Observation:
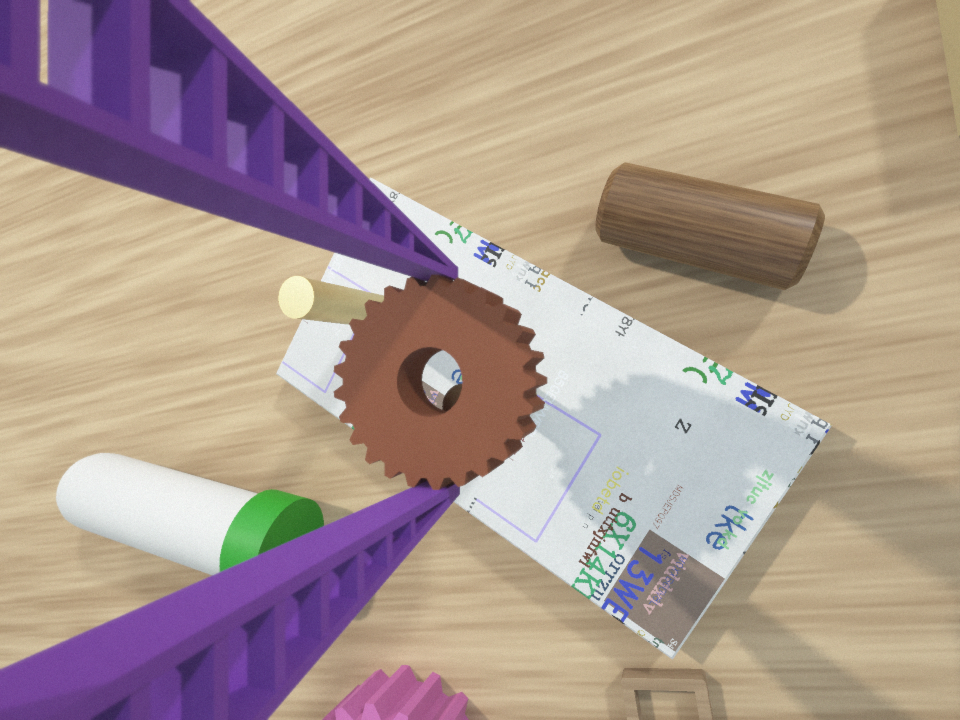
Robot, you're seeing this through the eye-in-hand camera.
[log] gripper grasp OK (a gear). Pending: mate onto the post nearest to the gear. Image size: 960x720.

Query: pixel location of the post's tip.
[464, 407]

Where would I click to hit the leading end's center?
[451, 380]

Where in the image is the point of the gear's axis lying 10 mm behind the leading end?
[434, 381]

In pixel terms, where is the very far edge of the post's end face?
[442, 409]

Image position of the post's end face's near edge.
[486, 404]

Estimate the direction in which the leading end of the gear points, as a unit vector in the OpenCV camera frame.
[0.28, 0.01, 0.96]

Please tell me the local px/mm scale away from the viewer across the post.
4.4

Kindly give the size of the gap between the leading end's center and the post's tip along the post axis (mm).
3.3

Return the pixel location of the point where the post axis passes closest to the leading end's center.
[458, 408]

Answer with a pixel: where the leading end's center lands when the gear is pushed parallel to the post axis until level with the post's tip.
[457, 379]

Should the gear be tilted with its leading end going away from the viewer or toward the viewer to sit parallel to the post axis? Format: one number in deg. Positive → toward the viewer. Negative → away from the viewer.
+4

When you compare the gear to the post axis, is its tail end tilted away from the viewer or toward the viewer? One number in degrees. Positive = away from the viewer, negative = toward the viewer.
-4

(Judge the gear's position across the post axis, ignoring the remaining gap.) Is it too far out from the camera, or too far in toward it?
Too far out from the camera, 0.8 mm.

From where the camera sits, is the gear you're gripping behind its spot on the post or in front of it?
Behind

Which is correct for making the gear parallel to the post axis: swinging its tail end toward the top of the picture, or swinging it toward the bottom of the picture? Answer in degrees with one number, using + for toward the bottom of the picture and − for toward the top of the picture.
0

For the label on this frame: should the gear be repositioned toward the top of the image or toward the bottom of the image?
Bottom

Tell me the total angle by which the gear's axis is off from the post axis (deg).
4
